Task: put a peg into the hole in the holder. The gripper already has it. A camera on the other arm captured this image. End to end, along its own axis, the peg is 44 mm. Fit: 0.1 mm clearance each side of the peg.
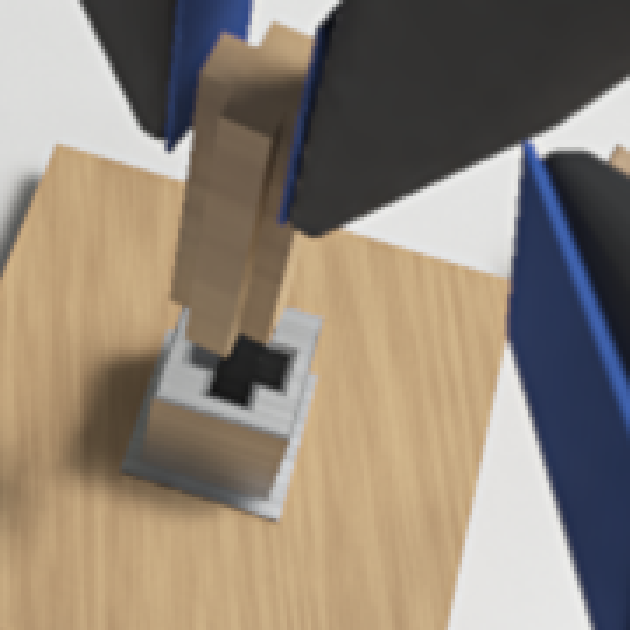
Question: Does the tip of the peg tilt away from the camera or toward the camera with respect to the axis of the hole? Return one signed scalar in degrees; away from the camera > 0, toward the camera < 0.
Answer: 1
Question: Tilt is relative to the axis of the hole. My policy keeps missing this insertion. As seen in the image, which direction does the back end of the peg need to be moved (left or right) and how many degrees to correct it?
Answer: Right, 2 degrees
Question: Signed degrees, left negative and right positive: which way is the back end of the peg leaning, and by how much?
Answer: -2°
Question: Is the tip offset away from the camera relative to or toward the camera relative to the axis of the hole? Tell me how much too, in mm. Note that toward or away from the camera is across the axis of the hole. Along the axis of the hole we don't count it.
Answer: toward, 7 mm
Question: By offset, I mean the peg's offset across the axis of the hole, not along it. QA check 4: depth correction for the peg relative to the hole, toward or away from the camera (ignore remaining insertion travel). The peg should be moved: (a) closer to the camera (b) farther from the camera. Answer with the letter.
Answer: b
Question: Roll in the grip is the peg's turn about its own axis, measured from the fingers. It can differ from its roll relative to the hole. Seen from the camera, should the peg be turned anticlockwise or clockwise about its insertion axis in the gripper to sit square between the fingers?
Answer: Clockwise
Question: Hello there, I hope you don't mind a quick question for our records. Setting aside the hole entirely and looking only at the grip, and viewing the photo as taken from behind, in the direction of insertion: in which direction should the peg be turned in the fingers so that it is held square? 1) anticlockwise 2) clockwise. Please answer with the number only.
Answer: 2
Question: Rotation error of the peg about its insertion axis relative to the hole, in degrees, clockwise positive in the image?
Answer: +9
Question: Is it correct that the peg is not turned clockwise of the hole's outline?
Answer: No
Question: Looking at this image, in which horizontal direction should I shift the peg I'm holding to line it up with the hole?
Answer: To the right.
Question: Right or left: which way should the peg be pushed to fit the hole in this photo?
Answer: It should be pushed to the right.
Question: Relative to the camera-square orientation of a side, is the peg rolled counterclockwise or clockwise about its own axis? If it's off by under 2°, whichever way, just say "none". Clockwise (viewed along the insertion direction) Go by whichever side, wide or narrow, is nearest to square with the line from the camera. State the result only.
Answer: clockwise
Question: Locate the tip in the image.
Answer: (227, 303)
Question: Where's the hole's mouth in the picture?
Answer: (240, 355)
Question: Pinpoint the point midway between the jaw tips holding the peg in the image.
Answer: (260, 144)
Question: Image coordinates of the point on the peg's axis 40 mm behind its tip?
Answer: (267, 104)
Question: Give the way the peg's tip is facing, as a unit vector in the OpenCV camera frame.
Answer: [-0.07, 0.56, 0.82]
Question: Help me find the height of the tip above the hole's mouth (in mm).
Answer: 26 mm
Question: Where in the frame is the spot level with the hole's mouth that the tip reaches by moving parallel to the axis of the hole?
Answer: (202, 401)
